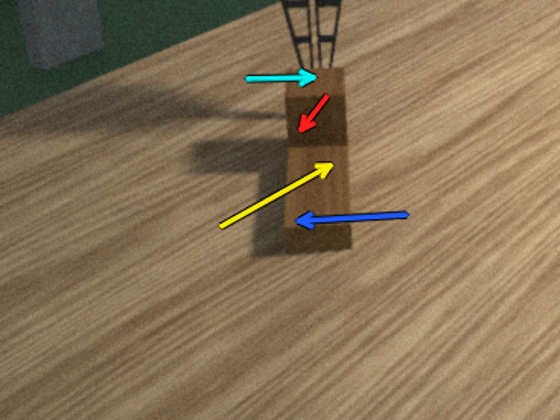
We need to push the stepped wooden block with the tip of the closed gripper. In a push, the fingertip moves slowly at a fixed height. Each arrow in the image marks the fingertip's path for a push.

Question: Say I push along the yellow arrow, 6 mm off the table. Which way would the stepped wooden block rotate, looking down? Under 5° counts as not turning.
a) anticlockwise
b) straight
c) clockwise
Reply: a
